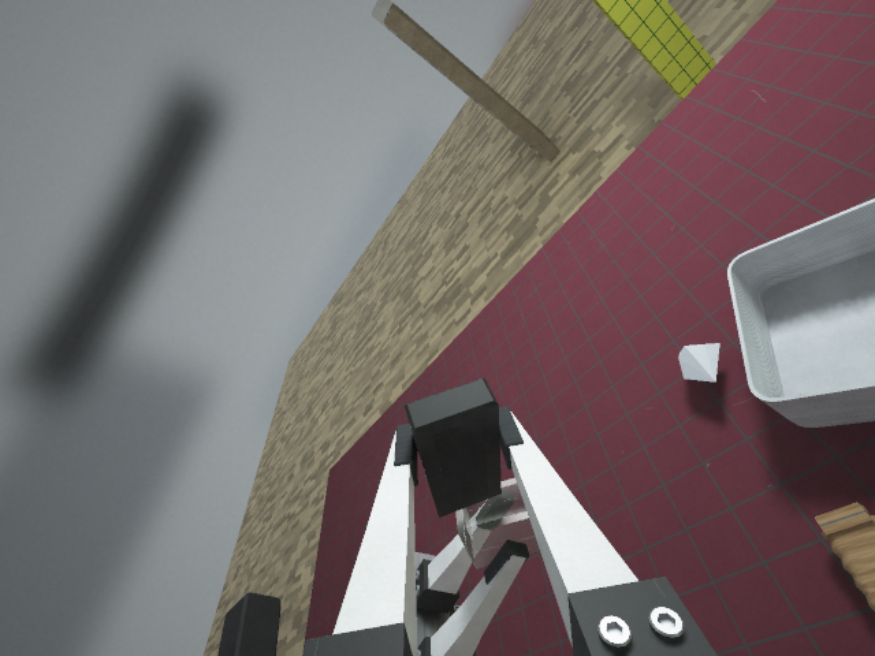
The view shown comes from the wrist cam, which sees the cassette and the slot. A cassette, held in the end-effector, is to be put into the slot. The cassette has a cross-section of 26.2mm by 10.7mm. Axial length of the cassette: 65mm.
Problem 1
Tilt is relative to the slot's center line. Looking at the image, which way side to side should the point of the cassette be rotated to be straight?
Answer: Right
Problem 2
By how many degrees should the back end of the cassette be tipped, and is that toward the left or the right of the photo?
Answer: 7°, toward the left.
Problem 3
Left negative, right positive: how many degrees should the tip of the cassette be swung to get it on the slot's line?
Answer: 7°
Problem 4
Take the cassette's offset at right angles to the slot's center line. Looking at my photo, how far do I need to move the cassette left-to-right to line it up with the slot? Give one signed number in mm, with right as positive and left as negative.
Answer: +10.1 mm
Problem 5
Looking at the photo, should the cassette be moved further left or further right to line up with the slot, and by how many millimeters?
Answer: Further right, 10.1 mm
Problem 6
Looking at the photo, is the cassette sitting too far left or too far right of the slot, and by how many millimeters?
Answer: Too far left, 10.1 mm
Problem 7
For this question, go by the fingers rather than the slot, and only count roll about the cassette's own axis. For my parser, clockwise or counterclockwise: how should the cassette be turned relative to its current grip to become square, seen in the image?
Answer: clockwise
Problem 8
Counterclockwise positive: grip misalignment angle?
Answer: +11°
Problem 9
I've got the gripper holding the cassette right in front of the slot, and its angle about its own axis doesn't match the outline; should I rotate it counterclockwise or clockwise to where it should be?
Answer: Rotate it 11° clockwise.
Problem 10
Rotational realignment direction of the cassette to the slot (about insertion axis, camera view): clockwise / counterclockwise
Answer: clockwise
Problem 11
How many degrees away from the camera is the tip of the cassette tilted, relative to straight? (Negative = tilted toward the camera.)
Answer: 19°
